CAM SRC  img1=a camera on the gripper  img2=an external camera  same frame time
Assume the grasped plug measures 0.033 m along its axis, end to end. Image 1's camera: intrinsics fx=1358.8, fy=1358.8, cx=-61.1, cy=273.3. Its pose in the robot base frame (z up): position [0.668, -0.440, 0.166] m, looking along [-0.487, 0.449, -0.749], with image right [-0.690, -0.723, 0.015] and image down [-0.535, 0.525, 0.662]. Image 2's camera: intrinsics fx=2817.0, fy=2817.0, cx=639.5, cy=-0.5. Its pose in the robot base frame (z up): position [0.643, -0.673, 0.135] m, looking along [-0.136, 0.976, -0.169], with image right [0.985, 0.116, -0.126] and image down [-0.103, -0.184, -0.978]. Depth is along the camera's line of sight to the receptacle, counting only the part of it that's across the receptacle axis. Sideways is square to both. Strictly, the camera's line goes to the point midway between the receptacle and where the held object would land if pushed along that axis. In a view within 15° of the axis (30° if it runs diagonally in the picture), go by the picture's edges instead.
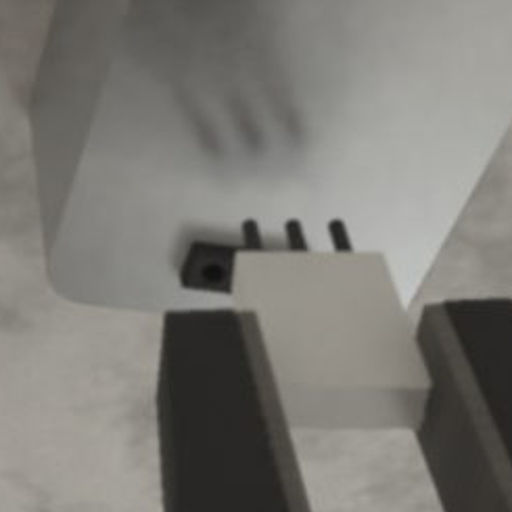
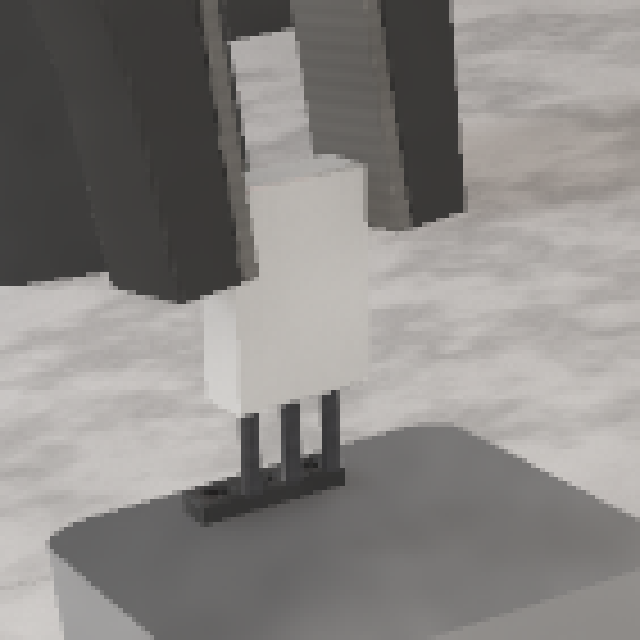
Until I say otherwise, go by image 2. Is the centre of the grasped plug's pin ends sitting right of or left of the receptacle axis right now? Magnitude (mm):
3.0 mm right

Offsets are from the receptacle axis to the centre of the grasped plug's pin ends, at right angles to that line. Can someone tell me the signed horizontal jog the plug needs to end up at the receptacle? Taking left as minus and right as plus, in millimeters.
-3.0 mm

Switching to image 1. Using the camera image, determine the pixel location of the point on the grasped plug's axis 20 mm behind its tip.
[321, 328]

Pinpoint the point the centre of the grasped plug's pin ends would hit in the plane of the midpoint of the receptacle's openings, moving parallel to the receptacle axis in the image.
[287, 211]

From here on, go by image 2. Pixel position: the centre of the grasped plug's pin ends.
[292, 480]

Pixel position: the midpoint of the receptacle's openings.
[262, 477]

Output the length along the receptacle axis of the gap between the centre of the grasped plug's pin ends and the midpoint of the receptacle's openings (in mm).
2.7

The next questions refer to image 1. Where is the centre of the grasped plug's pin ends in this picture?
[292, 225]

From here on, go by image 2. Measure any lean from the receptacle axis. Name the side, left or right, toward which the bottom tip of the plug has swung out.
left

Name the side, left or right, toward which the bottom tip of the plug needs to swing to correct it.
right

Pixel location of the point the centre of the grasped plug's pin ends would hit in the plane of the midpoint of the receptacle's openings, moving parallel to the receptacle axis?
[295, 505]

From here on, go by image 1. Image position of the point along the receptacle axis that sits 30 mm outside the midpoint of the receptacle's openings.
[302, 461]

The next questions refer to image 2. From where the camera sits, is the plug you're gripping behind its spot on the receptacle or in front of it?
In front

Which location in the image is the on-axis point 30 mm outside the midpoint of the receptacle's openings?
[220, 207]

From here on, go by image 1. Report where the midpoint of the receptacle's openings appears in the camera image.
[250, 279]

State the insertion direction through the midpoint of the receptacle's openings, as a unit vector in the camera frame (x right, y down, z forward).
[-0.02, -0.66, 0.75]

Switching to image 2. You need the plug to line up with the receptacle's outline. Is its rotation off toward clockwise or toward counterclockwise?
It's off toward counterclockwise.

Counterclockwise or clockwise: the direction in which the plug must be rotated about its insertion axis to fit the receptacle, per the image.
clockwise

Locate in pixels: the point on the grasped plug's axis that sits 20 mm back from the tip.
[286, 295]

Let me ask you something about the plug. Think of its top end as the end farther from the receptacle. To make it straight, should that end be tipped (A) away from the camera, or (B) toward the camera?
A

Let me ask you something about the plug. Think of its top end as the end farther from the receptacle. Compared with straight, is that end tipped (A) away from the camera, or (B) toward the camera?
B

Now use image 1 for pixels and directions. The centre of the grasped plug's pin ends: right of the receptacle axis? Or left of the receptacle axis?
right

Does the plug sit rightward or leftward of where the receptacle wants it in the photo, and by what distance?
Rightward, 6.7 mm
